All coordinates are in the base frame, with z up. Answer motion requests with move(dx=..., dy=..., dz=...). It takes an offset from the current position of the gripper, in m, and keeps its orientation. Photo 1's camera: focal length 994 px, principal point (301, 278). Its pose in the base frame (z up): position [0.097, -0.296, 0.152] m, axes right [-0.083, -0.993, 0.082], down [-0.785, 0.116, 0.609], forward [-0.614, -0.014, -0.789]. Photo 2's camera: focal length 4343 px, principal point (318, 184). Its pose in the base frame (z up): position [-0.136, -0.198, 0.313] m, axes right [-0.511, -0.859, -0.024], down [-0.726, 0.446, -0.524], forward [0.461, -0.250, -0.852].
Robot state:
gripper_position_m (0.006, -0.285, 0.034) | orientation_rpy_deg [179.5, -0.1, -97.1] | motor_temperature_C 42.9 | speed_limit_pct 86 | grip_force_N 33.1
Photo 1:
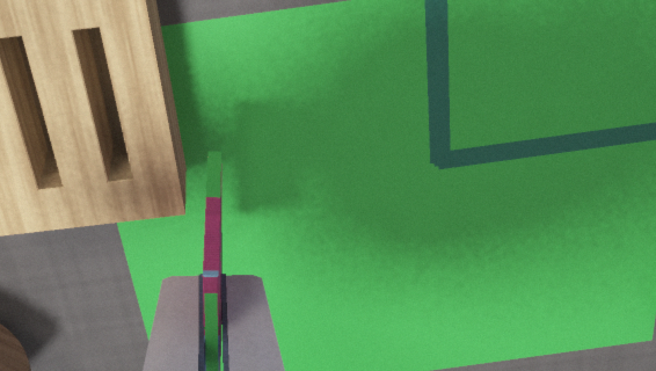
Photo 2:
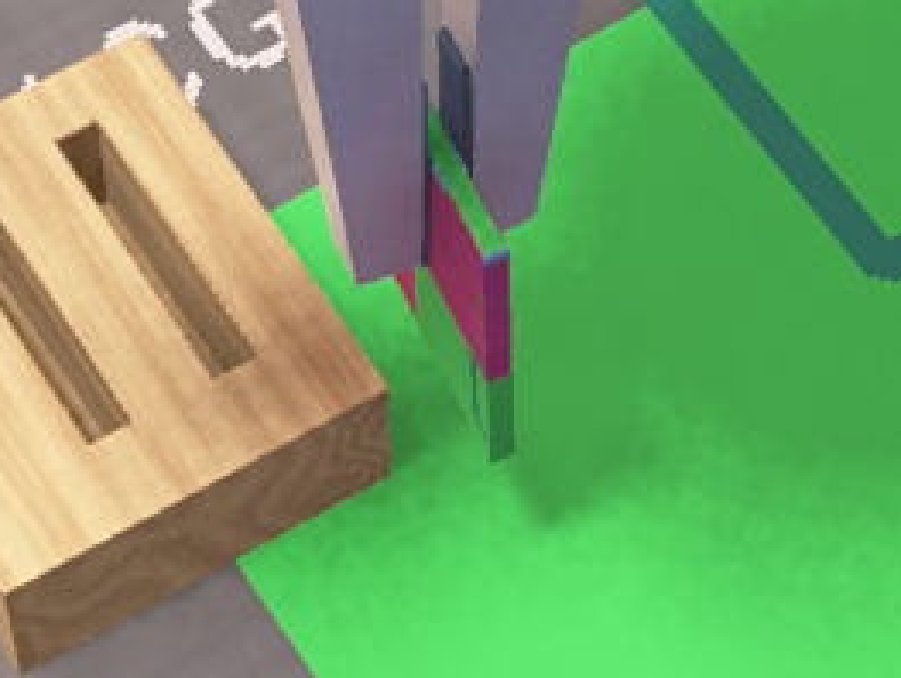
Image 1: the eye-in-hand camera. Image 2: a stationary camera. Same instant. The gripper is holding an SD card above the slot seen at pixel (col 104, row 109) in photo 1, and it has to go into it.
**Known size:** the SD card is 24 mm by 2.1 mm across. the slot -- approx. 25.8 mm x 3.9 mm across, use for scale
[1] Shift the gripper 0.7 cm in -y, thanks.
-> move(dx=0.000, dy=-0.007, dz=0.000)

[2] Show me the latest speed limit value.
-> 86%
